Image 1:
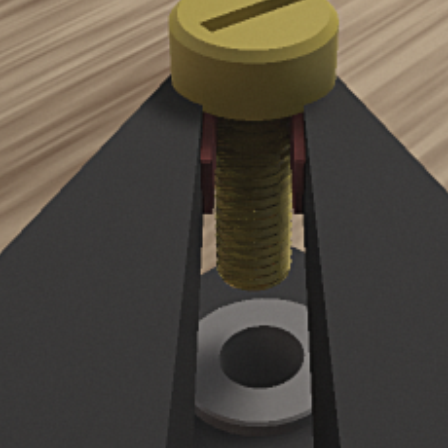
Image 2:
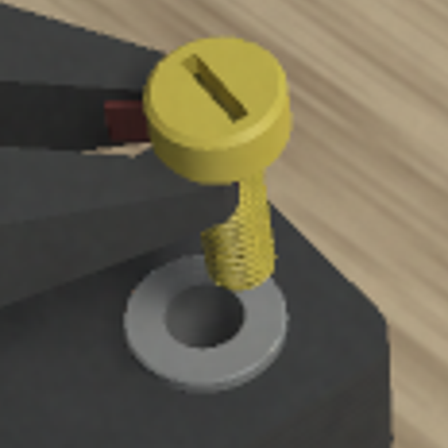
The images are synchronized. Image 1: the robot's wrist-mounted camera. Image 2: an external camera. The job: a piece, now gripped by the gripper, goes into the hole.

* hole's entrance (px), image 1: (261, 355)
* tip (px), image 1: (253, 267)
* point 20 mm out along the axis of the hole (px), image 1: (252, 239)
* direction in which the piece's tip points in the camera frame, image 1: [0.00, 0.82, 0.57]
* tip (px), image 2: (240, 263)
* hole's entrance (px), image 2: (204, 316)
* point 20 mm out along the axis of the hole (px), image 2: (196, 222)
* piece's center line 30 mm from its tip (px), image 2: (220, 127)
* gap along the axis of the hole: 10.7 mm
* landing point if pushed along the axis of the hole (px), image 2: (244, 313)
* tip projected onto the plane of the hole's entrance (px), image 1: (258, 326)
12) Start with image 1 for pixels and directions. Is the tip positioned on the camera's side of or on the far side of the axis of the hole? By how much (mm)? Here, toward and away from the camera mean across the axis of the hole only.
far side, 5.6 mm
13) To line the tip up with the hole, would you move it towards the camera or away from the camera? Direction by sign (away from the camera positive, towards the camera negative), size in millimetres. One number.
-5.6
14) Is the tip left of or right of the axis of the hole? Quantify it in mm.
left, 0.2 mm
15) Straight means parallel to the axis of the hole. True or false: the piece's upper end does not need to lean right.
true
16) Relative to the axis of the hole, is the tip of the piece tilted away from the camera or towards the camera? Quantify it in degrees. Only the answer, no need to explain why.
away, 2°
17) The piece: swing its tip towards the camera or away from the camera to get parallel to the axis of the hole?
towards
